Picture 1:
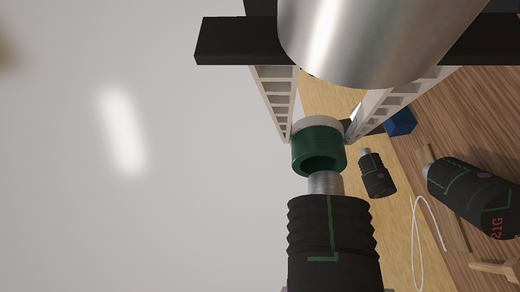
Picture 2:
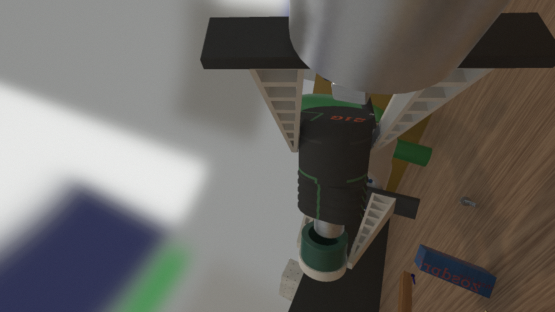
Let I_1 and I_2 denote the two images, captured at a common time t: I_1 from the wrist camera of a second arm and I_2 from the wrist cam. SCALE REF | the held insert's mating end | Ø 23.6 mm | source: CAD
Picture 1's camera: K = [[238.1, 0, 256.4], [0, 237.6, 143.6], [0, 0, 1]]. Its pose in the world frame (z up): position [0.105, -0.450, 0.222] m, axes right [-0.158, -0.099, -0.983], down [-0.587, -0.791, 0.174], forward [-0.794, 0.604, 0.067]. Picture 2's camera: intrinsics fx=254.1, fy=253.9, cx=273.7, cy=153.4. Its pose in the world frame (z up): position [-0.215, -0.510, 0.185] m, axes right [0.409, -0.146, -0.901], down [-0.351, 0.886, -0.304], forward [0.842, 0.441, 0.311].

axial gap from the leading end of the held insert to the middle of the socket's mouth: 8 mm
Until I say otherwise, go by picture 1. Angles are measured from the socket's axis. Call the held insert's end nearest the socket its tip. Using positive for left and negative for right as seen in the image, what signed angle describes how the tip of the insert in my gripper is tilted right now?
-2°
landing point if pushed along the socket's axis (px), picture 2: [328, 237]
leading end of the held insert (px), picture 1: [324, 178]
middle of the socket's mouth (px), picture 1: [318, 166]
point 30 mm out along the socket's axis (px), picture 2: [327, 203]
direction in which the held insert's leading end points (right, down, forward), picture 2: [0.04, 0.93, 0.38]
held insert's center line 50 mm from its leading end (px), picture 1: [331, 256]
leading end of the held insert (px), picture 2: [328, 228]
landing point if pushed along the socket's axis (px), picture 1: [323, 167]
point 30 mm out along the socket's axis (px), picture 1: [322, 207]
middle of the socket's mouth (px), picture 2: [324, 234]
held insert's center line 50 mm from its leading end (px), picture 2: [331, 172]
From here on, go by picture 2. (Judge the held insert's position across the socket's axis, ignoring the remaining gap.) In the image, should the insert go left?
Yes
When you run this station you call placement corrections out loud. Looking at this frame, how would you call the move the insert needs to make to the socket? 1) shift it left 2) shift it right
1
